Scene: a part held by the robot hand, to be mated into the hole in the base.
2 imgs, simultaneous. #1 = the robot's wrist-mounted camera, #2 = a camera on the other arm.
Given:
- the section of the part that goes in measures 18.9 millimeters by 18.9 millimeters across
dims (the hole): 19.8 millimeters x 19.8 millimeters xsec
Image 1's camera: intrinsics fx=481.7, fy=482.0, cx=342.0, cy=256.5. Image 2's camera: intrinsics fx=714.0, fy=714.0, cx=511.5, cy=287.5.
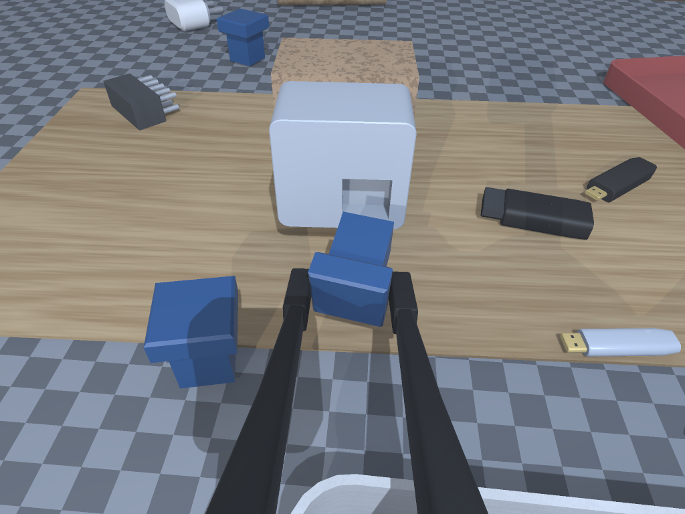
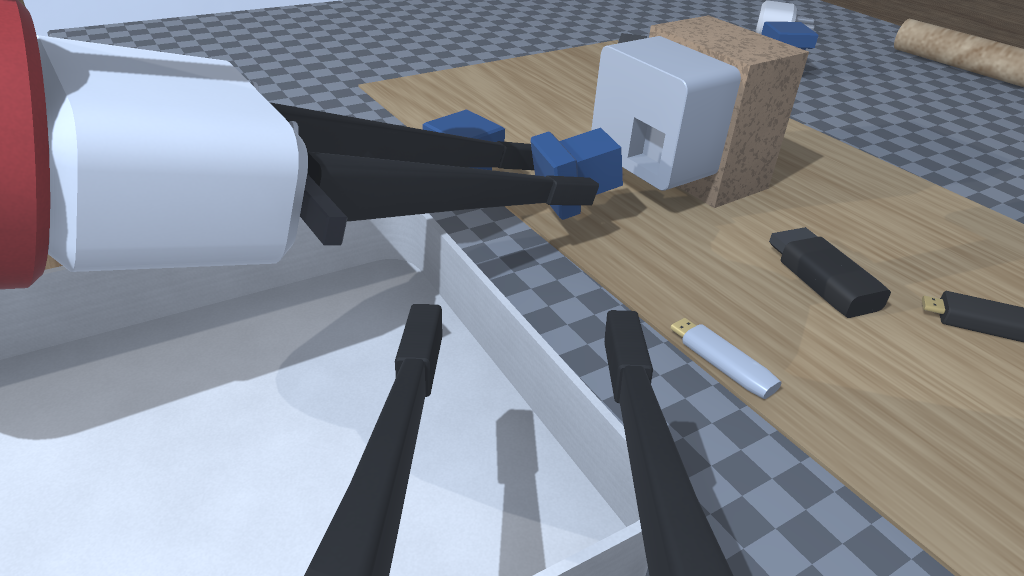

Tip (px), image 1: [367, 232]
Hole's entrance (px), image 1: [366, 199]
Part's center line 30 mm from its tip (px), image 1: [347, 299]
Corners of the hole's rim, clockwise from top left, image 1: [342, 178], [392, 180], [388, 219], [341, 217]
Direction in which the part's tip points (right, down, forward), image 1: [0.26, -0.81, 0.53]
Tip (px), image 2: [611, 156]
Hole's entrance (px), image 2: [645, 146]
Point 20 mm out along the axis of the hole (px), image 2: [611, 156]
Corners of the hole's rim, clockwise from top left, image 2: [634, 117], [665, 133], [657, 175], [627, 157]
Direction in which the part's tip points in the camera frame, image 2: [0.92, -0.34, 0.18]
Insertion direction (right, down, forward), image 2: [0.82, -0.30, 0.48]
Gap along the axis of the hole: 0.0202 m
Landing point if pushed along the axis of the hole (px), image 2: [646, 146]
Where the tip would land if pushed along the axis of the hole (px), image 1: [367, 199]
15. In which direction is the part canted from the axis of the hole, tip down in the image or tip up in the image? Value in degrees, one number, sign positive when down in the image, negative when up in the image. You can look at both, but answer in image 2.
-3
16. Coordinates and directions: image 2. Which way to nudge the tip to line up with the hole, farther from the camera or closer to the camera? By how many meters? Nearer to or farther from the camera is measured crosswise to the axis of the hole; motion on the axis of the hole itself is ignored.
Farther, 0.0003 m
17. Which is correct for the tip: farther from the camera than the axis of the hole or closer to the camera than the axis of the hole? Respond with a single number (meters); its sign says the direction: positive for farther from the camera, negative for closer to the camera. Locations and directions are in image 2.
-0.0003
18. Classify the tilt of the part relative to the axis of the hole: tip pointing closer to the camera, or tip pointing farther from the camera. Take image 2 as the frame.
Closer
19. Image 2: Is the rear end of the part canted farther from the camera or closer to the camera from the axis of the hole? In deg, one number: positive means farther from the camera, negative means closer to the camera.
18
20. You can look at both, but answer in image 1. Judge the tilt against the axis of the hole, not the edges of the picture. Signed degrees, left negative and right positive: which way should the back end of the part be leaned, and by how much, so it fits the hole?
+14°
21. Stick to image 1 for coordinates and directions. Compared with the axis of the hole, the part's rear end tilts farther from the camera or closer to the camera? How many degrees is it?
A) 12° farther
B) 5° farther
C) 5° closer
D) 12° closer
A
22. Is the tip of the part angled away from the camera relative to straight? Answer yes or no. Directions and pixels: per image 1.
no
